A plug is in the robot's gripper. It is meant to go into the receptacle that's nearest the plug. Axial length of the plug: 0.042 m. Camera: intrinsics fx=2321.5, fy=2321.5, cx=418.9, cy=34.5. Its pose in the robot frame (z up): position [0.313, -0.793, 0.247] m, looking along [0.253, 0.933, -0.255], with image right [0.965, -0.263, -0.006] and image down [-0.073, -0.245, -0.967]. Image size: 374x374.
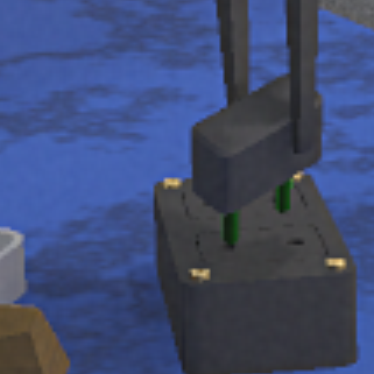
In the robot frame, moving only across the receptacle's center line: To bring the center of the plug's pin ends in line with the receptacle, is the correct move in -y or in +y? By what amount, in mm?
Hard to tell from this view: probably between 5 mm -y and 6 mm +y. I'd look again from closer, or from another side.

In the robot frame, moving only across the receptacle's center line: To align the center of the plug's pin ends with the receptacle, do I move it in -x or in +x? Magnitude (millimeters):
+x, 1 mm

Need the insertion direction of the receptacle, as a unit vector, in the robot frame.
[0.00, 0.00, -1.00]

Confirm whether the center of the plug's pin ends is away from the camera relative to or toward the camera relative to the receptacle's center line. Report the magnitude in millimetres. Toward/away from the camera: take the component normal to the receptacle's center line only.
Unclear from this view: somewhere between 11 mm toward and 2 mm away. I'd look again from closer, or from another side.

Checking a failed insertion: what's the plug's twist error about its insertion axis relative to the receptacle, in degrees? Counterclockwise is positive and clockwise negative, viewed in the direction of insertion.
33°

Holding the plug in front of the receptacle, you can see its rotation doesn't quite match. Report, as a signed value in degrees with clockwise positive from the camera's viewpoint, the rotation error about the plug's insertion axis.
-33 degrees

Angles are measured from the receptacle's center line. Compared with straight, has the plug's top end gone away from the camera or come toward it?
Toward
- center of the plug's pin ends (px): (256, 224)
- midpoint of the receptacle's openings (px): (261, 244)
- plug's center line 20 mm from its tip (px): (257, 171)
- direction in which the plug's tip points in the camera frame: [-0.05, 0.77, 0.64]
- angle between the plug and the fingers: 36°
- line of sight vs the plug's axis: 46°
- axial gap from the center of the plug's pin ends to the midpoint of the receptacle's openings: 6 mm
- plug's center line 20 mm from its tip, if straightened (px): (255, 155)
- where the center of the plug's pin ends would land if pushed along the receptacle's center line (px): (257, 245)
